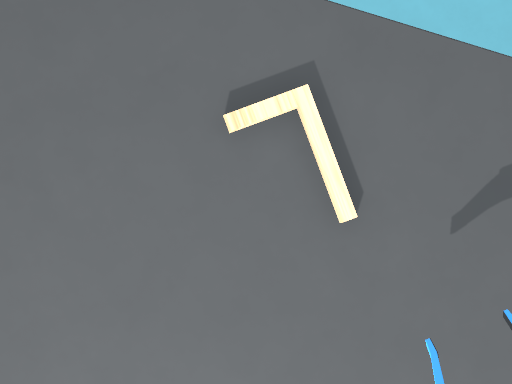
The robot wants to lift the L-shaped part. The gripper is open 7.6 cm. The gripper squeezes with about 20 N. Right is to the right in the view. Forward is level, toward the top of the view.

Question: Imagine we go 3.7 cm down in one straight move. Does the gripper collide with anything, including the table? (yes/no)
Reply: no
